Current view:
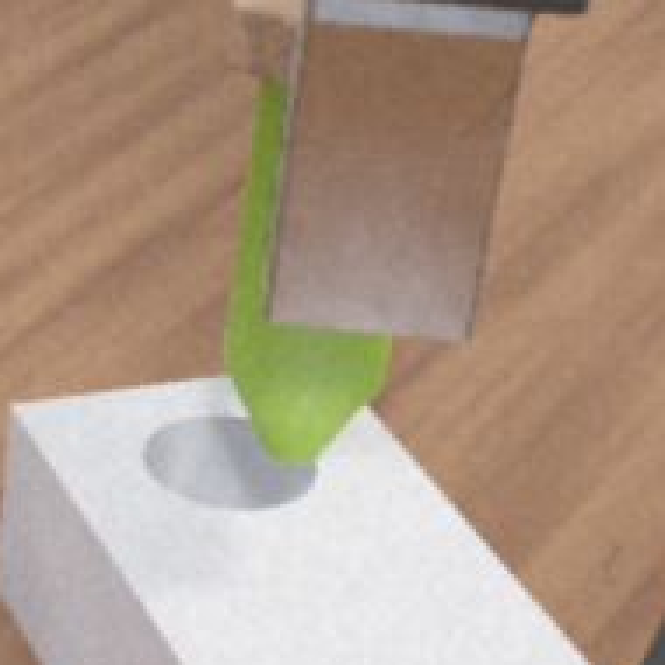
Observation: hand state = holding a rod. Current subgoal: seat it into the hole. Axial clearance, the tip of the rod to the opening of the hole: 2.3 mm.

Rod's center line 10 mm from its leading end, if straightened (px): x=305, y=353
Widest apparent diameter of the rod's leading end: 56 px
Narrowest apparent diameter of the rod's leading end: 26 px
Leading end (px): x=291, y=450

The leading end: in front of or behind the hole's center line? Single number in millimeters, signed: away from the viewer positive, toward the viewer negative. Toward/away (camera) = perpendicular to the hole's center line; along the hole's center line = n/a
0

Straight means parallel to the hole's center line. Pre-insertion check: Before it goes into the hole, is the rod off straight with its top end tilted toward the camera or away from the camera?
Its top end is tilted 3.9° away from the camera.
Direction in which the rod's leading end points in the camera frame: [-0.04, 0.88, 0.47]
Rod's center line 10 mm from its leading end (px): x=305, y=349
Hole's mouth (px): x=229, y=461
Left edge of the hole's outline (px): x=142, y=449
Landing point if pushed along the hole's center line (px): x=288, y=472
